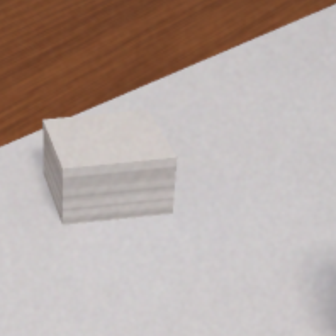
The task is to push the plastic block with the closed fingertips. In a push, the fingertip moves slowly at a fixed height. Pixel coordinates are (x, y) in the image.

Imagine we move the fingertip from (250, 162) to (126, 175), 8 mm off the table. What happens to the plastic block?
It slides along with almost no turn.

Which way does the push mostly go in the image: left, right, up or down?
left
